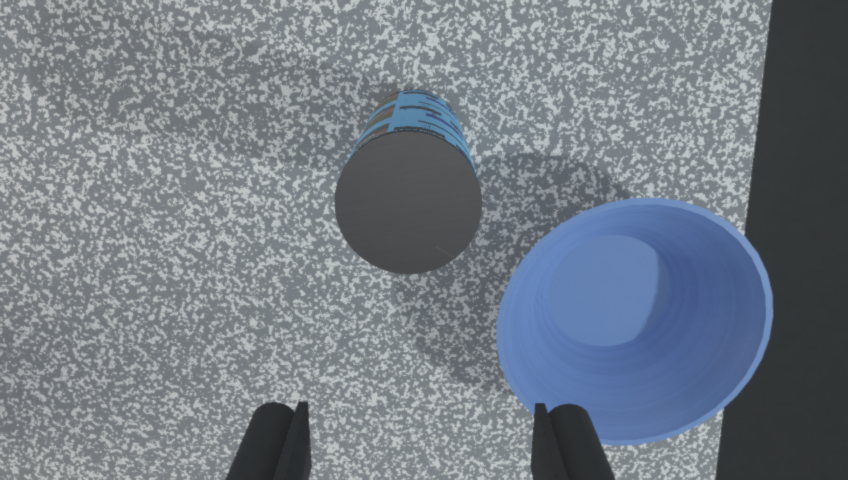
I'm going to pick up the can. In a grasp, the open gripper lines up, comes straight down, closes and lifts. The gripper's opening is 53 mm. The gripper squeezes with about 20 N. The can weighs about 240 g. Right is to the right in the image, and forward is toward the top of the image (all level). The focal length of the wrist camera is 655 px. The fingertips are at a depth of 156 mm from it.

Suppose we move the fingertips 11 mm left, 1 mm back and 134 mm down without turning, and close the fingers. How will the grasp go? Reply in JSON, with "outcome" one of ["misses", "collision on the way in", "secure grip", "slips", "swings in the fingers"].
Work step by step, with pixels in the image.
Open fingertips: (336, 248) and (458, 249)
Their height above the table: 93 mm
Way in: clear.
The fingers overlap it by 41 mm from their tips.
They meet a corner or a slope.
That's too steep for friction to hold.
Answer: {"outcome": "slips"}
